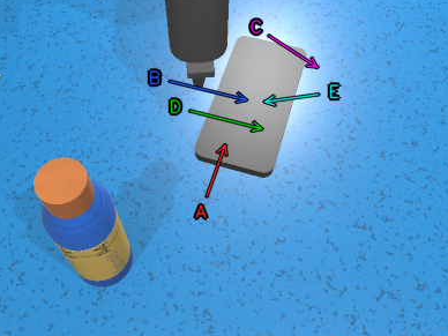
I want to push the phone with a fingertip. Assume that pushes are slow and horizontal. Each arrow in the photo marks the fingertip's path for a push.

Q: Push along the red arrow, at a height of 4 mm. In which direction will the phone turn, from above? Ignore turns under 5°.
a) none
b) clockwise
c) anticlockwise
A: a
